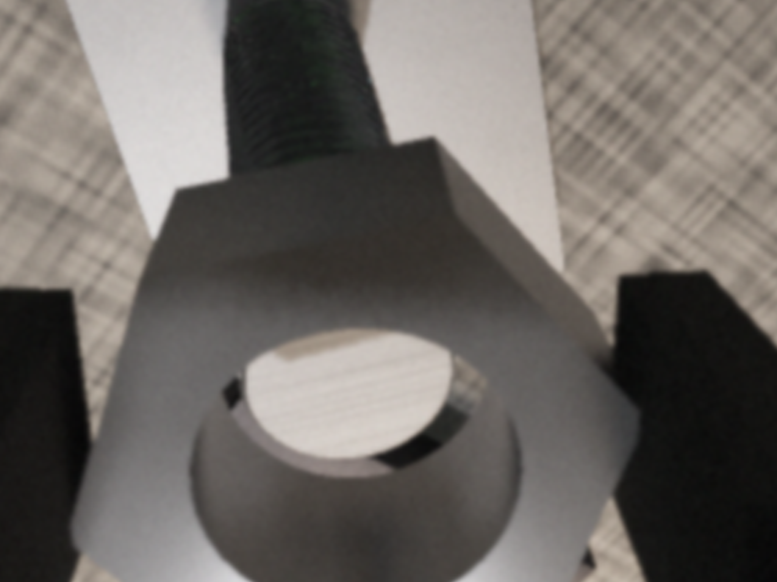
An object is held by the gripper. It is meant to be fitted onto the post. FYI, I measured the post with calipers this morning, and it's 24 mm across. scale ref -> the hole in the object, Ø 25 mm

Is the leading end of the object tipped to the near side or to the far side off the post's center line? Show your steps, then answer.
Leading end at (354, 359)
20 mm back along its center line: (358, 476)
If it were straight, that would be at (383, 511)
The difference has a component of 35.5 px to the near side
At about 9.64 px/mm, that's 35.5 / 9.64 = 3.7 mm
Its back end leans asin(3.7 / 20) = 11° that way, so its leading end points to the far side
Final answer: far side
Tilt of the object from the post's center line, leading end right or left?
right
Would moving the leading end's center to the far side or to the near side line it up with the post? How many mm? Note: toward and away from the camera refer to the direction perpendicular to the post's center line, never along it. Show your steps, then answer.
Leading end at (354, 359), post at (350, 379)
Gap along the axis ≈ 13.6 mm
Pushed straight on, it lands at (339, 279)
Its miss has a component of 99.6 px to the near side
Scale that way ≈ 7.9 px/mm
Offset = 99.6 / 7.9 = 12.6 mm
Final answer: far side, 12.6 mm
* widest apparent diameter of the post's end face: 205 px
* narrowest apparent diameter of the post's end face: 161 px
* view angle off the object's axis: 26°
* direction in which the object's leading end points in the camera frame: [-0.10, -0.40, 0.91]
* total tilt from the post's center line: 11°
